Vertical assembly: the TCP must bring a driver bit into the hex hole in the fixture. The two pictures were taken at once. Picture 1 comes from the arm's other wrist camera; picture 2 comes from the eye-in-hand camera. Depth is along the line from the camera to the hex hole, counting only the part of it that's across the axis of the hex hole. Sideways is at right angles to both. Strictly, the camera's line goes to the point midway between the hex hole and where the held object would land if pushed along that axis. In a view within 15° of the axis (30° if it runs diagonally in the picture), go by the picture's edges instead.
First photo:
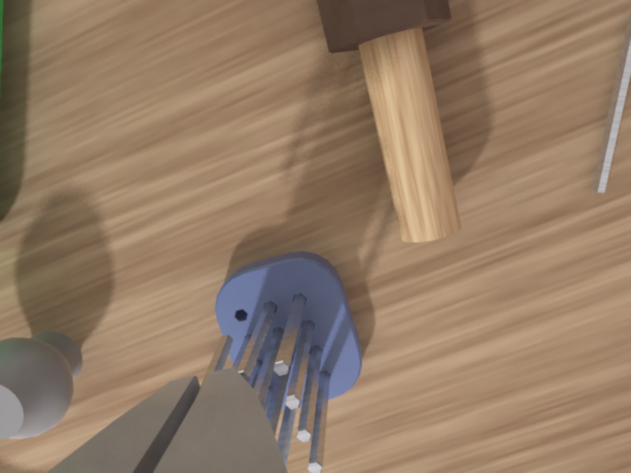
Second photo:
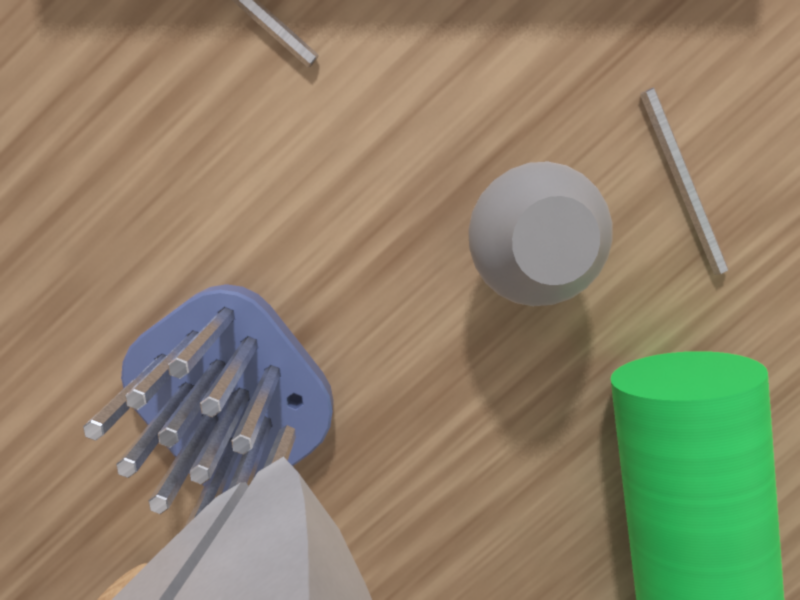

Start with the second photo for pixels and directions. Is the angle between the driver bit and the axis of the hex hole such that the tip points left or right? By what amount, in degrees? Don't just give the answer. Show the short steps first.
Tip at (287, 432)
10 mm back along its center line: (279, 455)
If it were straight, that would be at (282, 453)
The difference has a component of 2.4 px left
At about 5.57 px/mm, that's 2.4 / 5.57 = 0.4 mm
Its tail end leans asin(0.4 / 10) = 2° that way, so its tip points right
Answer: right, 2°
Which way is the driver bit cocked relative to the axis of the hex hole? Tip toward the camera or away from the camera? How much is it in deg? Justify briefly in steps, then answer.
If it were straight, the driver bit would be seen about 22° from end-on
It's seen about 25° from end-on
Its tail end leans 25 - 22 = 3° away from the camera, so its tip points toward the camera
Answer: toward, 3°
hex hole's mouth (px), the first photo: (241, 315)
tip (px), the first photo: (226, 340)
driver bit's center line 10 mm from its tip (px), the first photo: (219, 358)
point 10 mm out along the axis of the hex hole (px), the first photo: (233, 329)
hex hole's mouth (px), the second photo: (294, 401)
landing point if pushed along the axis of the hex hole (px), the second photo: (295, 403)
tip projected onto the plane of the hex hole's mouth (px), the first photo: (240, 313)
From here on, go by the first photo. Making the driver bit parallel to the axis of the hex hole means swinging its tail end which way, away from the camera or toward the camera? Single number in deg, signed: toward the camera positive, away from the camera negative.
-3
